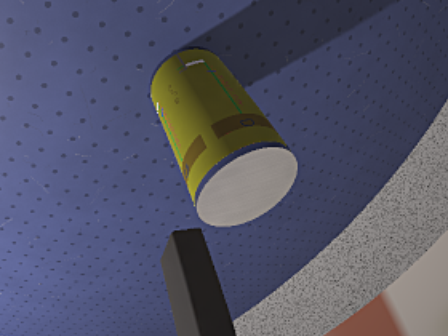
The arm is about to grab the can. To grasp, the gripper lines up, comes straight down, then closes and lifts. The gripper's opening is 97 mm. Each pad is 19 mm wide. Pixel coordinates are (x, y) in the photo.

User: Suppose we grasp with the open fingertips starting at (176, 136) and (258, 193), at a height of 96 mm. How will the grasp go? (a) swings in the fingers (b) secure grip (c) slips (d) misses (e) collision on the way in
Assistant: b
